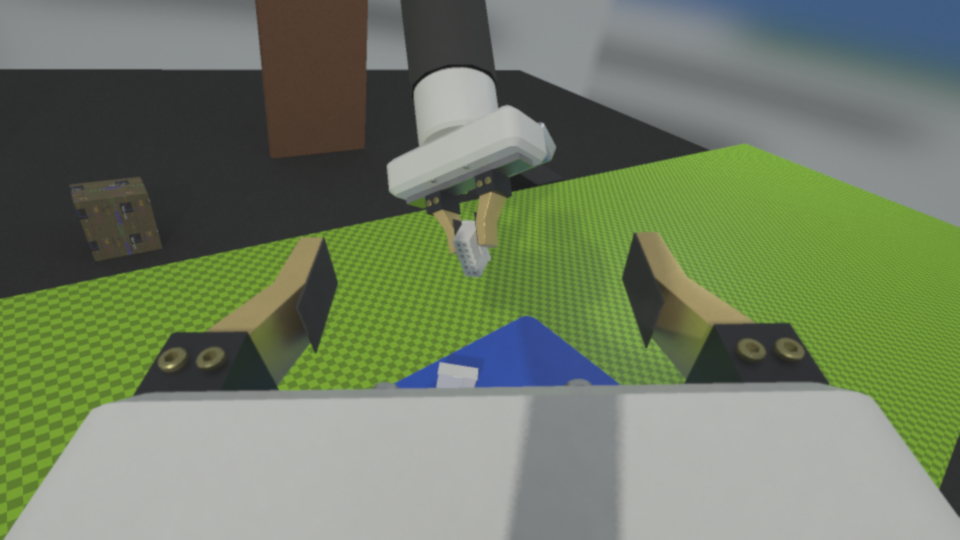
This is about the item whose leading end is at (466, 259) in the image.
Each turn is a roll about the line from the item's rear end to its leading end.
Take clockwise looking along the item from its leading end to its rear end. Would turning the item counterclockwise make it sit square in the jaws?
Yes

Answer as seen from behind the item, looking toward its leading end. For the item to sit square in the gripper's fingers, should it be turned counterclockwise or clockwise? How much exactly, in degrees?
Clockwise, 18°

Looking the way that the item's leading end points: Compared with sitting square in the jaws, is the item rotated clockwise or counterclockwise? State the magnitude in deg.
Counterclockwise, 18°

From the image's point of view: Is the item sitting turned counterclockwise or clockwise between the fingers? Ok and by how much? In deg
Clockwise, 18°
